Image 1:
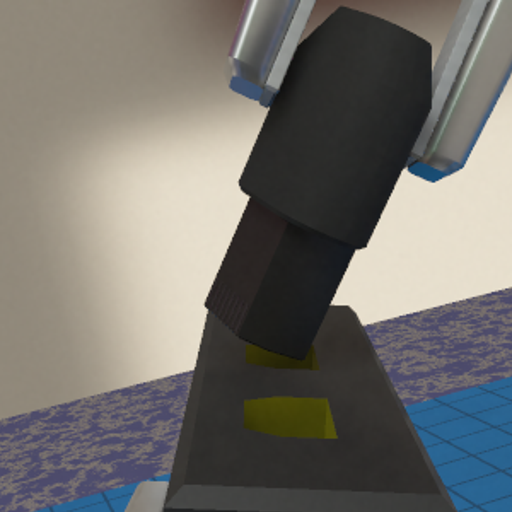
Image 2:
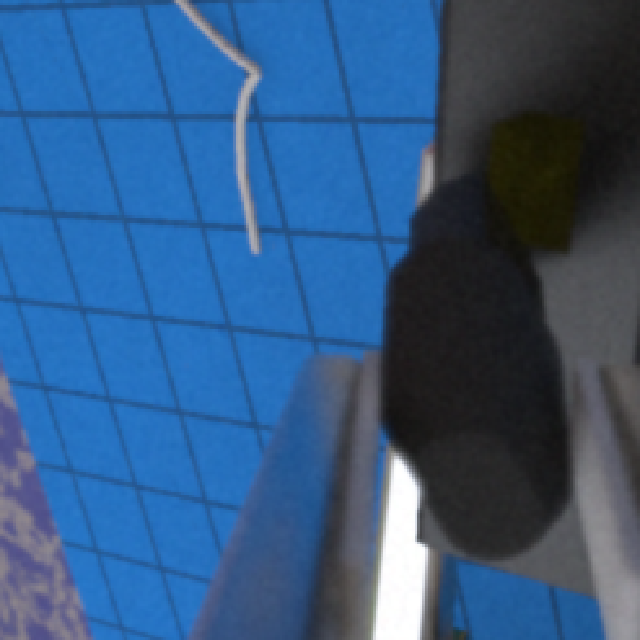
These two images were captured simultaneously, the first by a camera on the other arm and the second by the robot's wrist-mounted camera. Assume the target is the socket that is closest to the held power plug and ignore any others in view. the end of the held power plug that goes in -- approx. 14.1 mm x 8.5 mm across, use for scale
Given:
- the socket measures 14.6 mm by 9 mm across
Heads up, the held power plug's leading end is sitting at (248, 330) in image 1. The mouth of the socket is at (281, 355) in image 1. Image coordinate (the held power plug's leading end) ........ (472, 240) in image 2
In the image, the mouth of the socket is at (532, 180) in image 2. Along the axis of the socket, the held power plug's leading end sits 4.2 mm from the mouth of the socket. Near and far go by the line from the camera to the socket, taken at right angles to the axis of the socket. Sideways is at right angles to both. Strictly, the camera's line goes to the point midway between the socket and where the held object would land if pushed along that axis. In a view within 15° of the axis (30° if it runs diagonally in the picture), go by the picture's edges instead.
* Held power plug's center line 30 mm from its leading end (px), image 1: (355, 90)
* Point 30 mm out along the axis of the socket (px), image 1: (293, 107)
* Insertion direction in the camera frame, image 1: [-0.05, 0.96, 0.29]
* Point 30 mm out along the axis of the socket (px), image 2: (414, 338)
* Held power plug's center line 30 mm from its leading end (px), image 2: (477, 436)
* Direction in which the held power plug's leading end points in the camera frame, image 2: [0.02, -0.54, 0.84]
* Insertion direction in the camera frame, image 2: [0.38, -0.47, 0.80]
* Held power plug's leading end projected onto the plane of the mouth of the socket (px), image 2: (486, 221)
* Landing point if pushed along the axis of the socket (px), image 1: (247, 363)
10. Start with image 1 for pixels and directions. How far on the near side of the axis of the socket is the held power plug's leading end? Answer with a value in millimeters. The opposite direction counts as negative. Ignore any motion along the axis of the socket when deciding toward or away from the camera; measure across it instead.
6
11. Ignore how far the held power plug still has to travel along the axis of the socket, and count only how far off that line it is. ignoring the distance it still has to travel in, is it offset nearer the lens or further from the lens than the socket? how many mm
nearer the lens, 6 mm
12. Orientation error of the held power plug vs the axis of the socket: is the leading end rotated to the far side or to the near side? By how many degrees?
Far side, 1°
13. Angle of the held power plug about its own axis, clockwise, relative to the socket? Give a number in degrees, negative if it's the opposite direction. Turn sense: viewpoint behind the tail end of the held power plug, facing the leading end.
-28
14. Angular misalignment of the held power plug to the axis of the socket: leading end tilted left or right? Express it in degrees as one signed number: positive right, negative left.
-21
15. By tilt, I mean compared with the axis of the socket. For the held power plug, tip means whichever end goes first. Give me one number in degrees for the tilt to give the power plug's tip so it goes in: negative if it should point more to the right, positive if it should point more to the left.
-21°
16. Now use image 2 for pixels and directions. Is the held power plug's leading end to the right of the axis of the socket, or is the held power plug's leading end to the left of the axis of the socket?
Left
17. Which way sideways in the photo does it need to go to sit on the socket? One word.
right
